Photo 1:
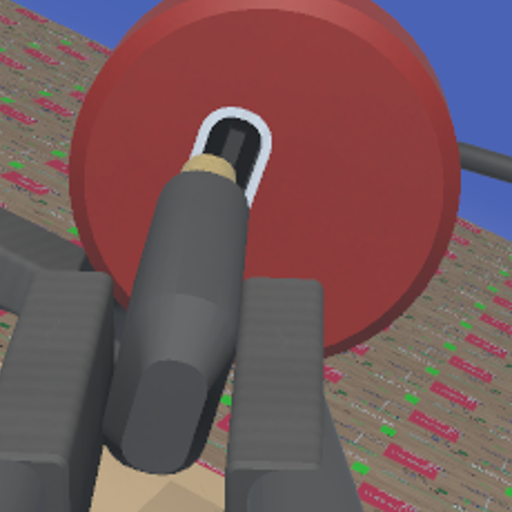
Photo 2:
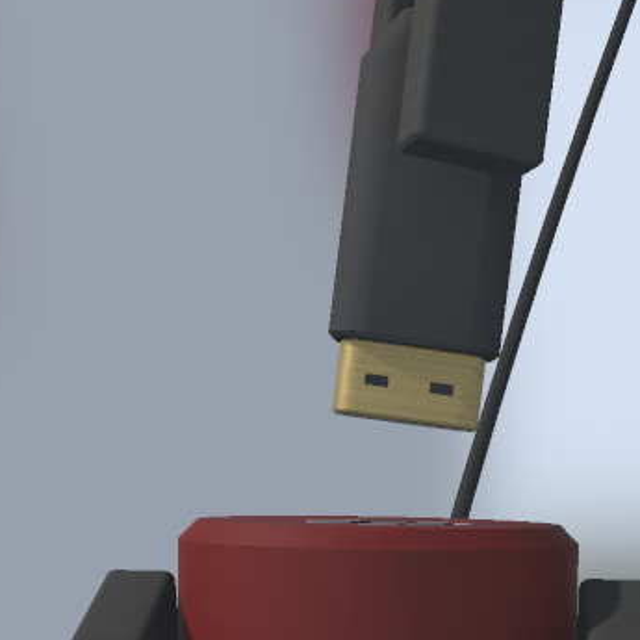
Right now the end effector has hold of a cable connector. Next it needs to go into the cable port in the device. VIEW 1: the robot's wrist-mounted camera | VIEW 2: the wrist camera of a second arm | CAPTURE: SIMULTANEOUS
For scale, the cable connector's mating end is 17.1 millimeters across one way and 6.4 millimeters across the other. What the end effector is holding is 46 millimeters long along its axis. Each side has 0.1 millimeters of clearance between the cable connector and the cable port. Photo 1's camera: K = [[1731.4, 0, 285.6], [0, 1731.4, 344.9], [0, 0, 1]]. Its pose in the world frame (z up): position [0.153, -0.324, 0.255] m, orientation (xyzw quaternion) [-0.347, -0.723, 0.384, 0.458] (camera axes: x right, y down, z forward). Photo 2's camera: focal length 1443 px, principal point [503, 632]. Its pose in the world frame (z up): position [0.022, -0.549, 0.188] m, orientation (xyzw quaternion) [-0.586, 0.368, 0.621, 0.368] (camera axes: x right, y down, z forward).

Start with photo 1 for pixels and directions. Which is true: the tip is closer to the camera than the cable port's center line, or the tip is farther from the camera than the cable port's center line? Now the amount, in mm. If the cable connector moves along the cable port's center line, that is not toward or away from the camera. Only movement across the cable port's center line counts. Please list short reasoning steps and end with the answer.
Photo 1: tip at [195, 220], cable port at [219, 184]
Photo 2: tip at [404, 421], cable port at [388, 522]
Let g be the gap along the axis, d the offset away from photo 1's camera, and s the offset to the right in photo 1
s ≈ -1.8 mm
In photo 1 it looks 4.8 mm out along the axis: 0.27 g + 0.96 d + 0.01 s = 4.8
In photo 2 it looks 11.9 mm out along the axis: 1.0 g + 0.03 s = 11.9
Solving: g = 12.0 mm, d = 1.7 mm
Answer: 1.7 mm farther
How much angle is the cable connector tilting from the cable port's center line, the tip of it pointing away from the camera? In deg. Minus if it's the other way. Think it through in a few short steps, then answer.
If it were straight, the cable connector would be seen about 17° from end-on
It's seen about 24° from end-on
Its tail end leans 24 - 17 = 7° farther from the camera, so its tip points closer to the camera
Answer: -7
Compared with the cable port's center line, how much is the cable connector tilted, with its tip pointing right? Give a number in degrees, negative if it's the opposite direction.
-2
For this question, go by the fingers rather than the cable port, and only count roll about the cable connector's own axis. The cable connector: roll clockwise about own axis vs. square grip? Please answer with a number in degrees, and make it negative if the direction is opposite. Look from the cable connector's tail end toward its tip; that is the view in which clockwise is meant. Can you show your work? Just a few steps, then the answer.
Across its tip, its midline runs from [168, 213] to [221, 228]
Square in the fingers, that would run from [167, 219] to [222, 221]
So it's rolled about 15° clockwise
Answer: 15
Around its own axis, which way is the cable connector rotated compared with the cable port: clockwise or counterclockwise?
counterclockwise
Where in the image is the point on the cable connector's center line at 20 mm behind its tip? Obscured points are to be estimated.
[183, 295]
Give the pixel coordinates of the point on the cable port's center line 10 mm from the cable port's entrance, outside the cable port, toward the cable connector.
[214, 206]
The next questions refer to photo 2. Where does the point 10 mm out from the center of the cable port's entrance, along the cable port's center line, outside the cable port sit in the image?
[389, 438]
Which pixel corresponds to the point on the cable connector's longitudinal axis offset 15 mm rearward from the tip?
[420, 293]
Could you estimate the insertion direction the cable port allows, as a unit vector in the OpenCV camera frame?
[-0.02, 0.99, 0.11]
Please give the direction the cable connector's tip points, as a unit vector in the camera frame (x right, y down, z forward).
[-0.13, 0.99, 0.05]
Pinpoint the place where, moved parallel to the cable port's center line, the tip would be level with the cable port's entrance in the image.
[403, 523]
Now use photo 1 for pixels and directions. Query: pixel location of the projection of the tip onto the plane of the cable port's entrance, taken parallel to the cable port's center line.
[202, 193]
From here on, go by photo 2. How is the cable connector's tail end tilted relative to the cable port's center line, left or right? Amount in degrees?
6° right
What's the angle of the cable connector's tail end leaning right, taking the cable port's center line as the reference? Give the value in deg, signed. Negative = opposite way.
6
